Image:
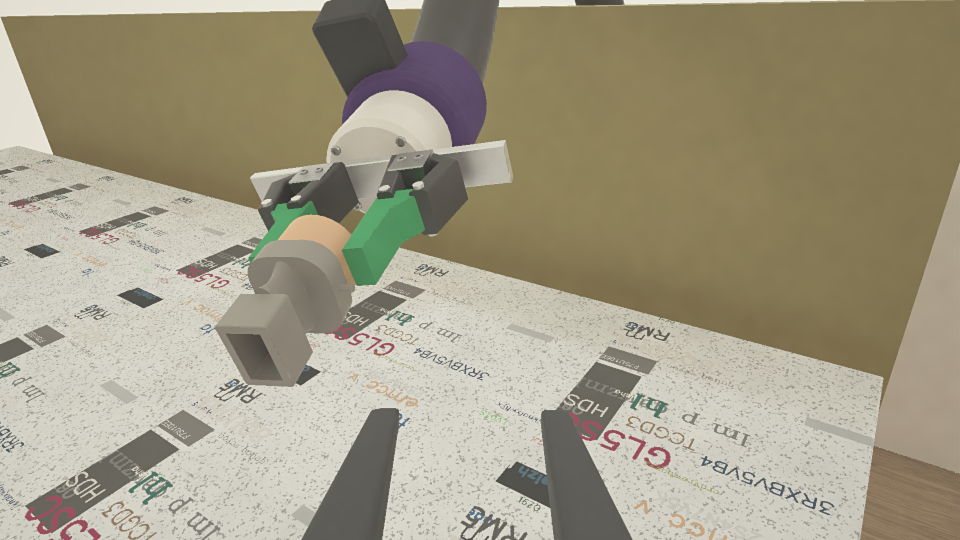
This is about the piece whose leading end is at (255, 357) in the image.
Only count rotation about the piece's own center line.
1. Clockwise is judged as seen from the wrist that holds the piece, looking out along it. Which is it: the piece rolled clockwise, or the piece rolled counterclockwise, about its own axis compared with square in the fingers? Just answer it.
counterclockwise

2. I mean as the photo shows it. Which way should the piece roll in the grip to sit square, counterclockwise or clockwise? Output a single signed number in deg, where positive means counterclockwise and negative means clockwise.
+4

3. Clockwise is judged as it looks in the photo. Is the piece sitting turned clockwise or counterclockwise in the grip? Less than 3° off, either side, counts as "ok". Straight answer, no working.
clockwise

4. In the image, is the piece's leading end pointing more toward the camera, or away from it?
toward

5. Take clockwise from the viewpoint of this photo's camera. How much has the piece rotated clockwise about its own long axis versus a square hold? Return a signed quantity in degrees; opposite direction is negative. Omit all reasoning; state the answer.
+4
